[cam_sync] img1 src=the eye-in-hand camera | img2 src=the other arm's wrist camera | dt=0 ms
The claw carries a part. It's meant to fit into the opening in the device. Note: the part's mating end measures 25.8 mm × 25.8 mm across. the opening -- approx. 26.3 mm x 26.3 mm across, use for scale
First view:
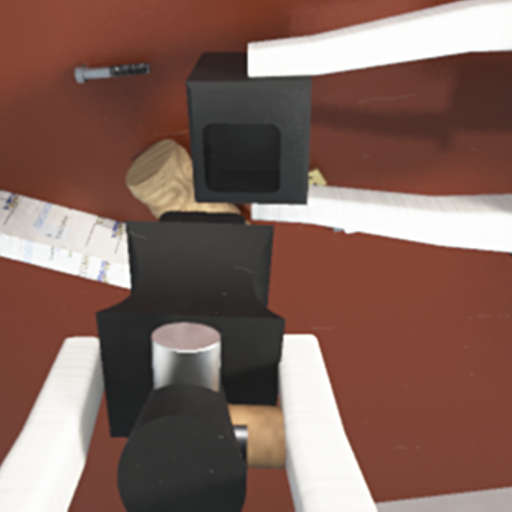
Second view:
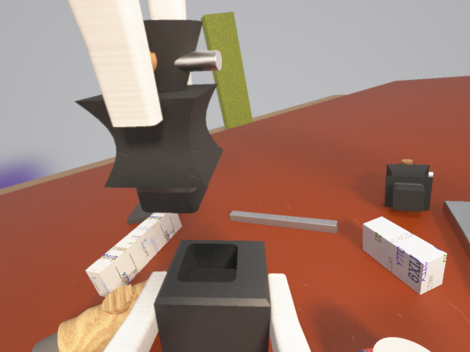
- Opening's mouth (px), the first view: x=241, y=159
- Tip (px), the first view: x=202, y=244
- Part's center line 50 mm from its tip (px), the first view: x=190, y=388
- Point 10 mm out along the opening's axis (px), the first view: x=239, y=173
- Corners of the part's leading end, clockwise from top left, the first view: x=161, y=210, x=244, y=212, x=241, y=276, x=163, y=274
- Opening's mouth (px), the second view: x=209, y=260
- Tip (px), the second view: x=177, y=197
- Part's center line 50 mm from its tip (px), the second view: x=157, y=87
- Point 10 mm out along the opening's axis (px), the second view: x=208, y=243
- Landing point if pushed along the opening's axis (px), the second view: x=183, y=246
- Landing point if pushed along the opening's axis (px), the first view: x=214, y=197
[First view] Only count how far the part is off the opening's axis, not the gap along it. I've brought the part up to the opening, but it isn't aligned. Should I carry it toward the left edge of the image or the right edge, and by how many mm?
The right edge, 7 mm
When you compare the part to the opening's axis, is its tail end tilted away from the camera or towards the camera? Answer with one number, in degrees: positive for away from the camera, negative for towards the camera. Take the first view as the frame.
1
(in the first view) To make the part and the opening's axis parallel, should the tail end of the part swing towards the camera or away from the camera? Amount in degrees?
Towards, 1°
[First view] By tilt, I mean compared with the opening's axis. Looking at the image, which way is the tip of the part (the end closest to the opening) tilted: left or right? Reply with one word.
left
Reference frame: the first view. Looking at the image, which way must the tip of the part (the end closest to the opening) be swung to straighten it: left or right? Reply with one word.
right
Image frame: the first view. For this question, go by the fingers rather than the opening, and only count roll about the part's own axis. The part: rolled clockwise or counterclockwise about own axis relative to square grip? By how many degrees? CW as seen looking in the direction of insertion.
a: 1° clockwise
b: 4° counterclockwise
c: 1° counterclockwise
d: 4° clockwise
d
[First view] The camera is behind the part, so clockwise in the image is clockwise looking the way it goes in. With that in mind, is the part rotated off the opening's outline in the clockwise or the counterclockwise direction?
It's rotated off in the clockwise direction.
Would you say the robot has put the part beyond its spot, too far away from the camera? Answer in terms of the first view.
Yes
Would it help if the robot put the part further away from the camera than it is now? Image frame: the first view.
No
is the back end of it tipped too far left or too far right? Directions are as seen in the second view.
left
